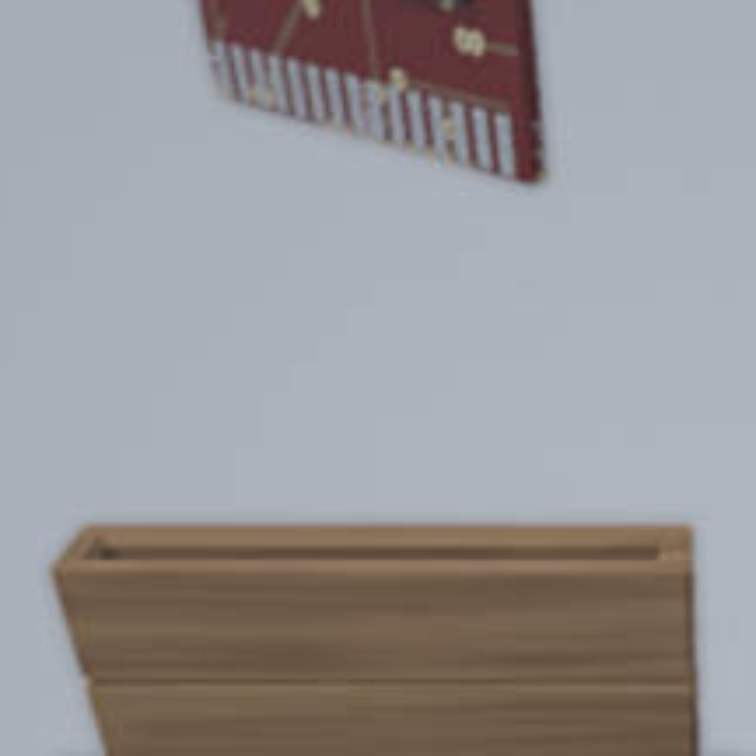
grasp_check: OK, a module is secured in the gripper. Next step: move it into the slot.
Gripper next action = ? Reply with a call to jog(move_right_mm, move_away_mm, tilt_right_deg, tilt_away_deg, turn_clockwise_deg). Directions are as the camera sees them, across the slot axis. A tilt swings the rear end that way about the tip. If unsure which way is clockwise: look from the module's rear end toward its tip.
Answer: jog(-3.3, -29.1, 1, 3, -39)

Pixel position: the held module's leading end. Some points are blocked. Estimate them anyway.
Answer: (372,138)

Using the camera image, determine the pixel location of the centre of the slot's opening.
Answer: (378,547)

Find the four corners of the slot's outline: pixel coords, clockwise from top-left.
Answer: (105,538), (659,538), (657,556), (91,556)

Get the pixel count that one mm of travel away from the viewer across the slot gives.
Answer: 7.5

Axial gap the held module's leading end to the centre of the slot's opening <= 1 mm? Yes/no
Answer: No

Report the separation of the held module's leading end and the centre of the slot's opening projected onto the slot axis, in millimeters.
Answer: 16 mm

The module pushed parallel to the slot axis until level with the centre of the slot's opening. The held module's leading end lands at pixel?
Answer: (404,368)

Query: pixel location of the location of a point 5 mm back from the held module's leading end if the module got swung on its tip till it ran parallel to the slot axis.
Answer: (360,56)

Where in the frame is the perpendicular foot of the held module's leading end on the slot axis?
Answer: (333,273)
